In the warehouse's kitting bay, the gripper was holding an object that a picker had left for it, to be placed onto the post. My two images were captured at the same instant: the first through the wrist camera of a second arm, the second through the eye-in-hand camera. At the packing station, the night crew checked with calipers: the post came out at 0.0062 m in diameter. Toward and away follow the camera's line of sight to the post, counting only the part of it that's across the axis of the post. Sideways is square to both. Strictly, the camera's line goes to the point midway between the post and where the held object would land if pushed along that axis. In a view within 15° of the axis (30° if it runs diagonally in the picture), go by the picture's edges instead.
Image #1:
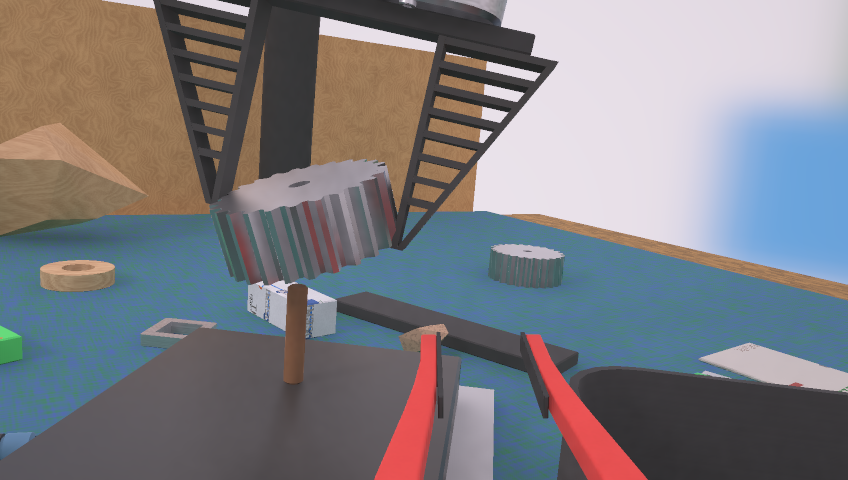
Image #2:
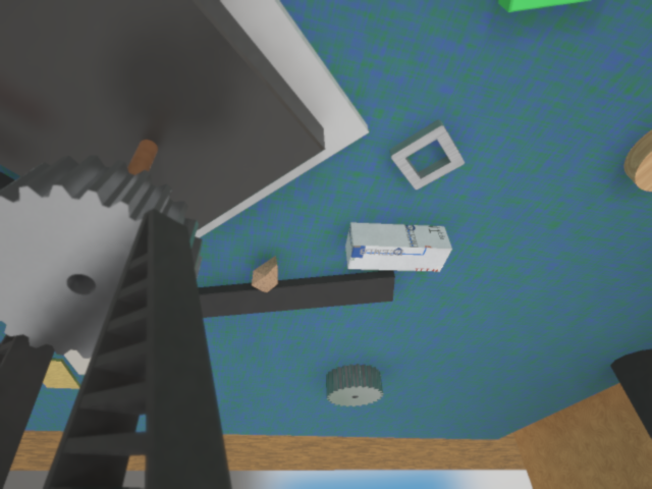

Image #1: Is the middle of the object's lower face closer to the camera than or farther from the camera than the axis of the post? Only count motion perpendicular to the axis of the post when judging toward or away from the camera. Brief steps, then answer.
Image #1: leading end at (316, 248), post at (297, 285)
Image #2: leading end at (109, 242), post at (122, 203)
Let g be the gap along the axis, d the offset away from image #1's camera, and s the offset to the right in image #1
s ≈ 5.0 mm
In image #1 it looks 11.6 mm out along the axis: 0.97 g + 0.26 d = 11.6
In image #2 it looks 1.3 mm across the axis (right is positive): 1.0 d - 0.03 s = 1.3
Solving: g = 11.6 mm, d = 1.4 mm
So: Farther

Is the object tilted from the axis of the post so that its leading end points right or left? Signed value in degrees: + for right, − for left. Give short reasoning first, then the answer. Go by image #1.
Leading end at (316, 248)
20 mm back along its center line: (299, 186)
If it were straight, that would be at (319, 183)
The difference has a component of 19.7 px left
At about 3.38 px/mm, that's 19.7 / 3.38 = 5.8 mm
Its back end leans asin(5.8 / 20) = 17° that way, so its leading end points right
So: 17

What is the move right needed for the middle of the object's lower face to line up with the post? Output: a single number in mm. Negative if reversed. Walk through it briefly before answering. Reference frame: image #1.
Leading end at (316, 248), post at (297, 285)
Gap along the axis ≈ 11.6 mm
Pushed straight on, it lands at (314, 285)
Its miss has a component of 16.4 px right
Scale that way ≈ 3.28 px/mm
Offset = 16.4 / 3.28 = 5.0 mm
So: -5.0

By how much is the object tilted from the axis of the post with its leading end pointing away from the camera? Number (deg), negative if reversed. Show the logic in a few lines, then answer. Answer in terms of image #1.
If it were straight, the object would be seen about 78° from end-on
It's seen about 73° from end-on
Its back end leans 78 - 73 = 5° closer to the camera, so its leading end points farther from the camera
So: 5

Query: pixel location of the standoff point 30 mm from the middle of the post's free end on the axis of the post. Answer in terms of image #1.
(302, 188)

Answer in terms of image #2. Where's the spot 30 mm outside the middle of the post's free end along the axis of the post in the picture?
(85, 282)

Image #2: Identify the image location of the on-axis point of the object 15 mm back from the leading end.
(90, 271)

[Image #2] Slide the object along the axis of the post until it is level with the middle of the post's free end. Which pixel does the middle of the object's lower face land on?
(121, 215)
